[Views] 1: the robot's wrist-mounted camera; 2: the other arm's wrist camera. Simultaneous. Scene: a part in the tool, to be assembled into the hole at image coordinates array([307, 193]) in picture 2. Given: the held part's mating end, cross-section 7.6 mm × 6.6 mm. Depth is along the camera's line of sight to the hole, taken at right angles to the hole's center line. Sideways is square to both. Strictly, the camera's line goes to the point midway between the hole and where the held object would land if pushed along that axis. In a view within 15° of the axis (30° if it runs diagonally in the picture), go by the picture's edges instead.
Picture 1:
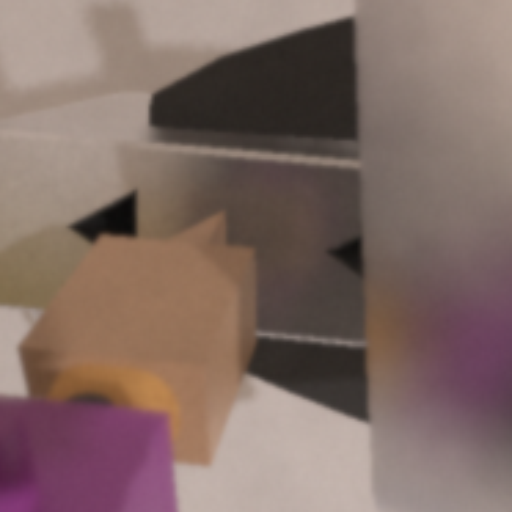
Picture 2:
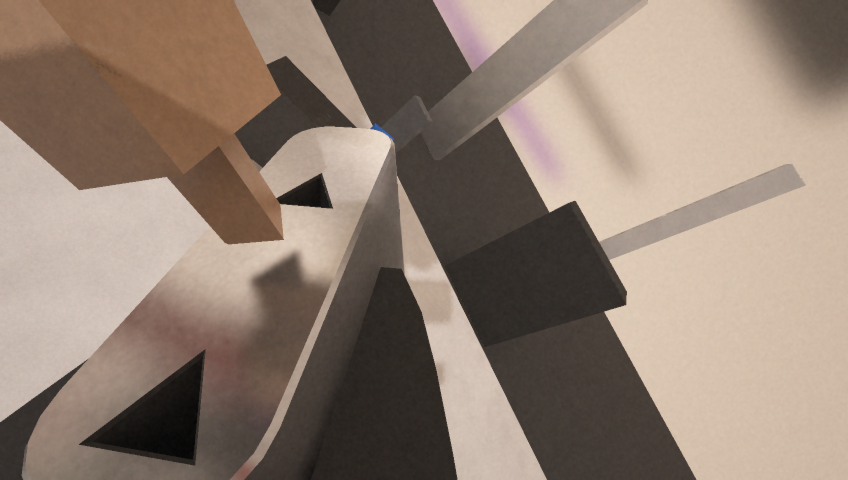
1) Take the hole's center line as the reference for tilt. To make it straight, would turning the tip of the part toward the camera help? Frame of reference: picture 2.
No
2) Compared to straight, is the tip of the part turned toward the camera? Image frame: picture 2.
Yes
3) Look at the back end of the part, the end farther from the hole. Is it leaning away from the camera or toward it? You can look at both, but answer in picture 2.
Away
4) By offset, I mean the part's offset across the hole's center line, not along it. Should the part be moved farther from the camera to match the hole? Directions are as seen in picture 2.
Yes
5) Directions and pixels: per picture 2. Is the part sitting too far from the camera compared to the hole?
No
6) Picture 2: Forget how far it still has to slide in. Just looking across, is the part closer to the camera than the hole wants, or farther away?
closer
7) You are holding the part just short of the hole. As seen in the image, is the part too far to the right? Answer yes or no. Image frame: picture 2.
No
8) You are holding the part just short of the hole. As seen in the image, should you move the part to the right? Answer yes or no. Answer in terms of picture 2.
Yes
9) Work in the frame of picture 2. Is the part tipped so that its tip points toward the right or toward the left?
Its tip points toward the right.
